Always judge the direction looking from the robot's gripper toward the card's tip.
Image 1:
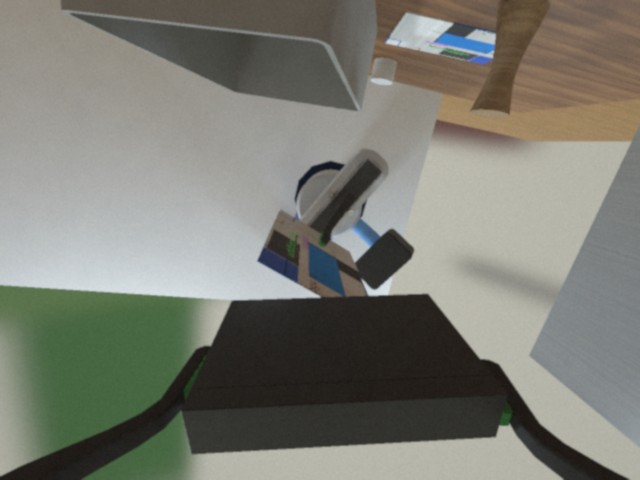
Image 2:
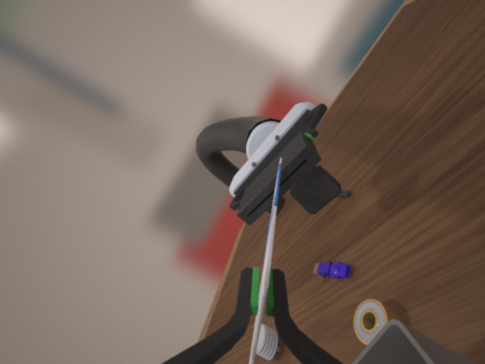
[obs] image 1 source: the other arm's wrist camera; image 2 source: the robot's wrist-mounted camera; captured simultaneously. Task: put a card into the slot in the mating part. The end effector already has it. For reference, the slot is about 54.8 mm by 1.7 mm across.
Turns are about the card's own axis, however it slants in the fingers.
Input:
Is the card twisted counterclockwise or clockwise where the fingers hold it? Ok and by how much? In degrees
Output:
Clockwise, 6°
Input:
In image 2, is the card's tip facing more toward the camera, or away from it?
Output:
Away
